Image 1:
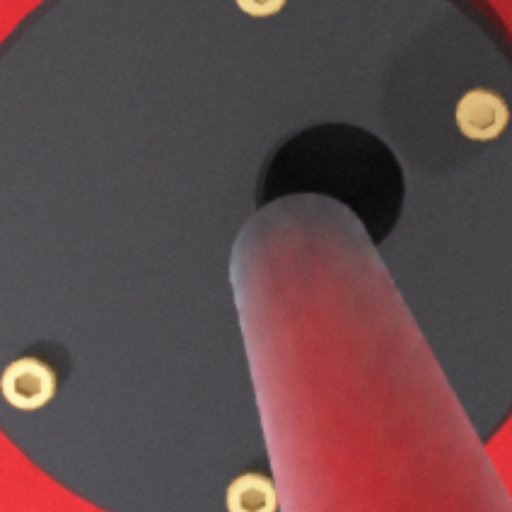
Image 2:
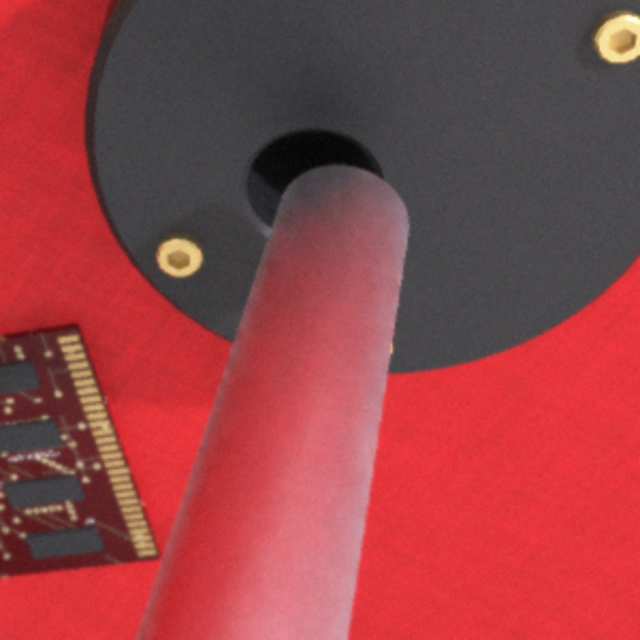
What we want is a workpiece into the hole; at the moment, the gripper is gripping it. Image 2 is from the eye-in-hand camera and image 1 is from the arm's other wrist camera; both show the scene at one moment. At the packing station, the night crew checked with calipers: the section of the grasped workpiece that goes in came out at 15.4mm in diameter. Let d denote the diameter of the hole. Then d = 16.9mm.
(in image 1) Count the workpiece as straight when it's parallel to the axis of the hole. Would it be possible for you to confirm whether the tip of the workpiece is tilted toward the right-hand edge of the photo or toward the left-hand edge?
It is tilted toward the left-hand edge.
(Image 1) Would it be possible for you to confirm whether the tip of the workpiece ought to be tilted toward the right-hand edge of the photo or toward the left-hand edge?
It ought to be tilted toward the right-hand edge.
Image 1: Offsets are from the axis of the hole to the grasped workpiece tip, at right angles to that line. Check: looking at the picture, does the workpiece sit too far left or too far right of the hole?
Too far left
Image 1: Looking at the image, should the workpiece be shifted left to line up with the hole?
No
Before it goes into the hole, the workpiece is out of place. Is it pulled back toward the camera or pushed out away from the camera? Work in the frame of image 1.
Pushed out
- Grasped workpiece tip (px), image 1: [301, 261]
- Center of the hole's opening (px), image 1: [334, 194]
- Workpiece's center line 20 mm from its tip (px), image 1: [328, 333]
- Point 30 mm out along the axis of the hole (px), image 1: [320, 285]
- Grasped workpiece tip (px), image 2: [342, 221]
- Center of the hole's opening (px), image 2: [311, 190]
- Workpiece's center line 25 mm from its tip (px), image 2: [309, 358]
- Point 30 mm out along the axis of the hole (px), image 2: [323, 343]
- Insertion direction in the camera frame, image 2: [0.08, -0.48, 0.87]
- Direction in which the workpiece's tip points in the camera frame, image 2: [0.27, -0.47, 0.84]
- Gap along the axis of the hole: 12.5 mm
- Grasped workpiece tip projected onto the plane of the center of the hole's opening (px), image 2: [336, 165]
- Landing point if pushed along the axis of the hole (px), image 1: [308, 225]
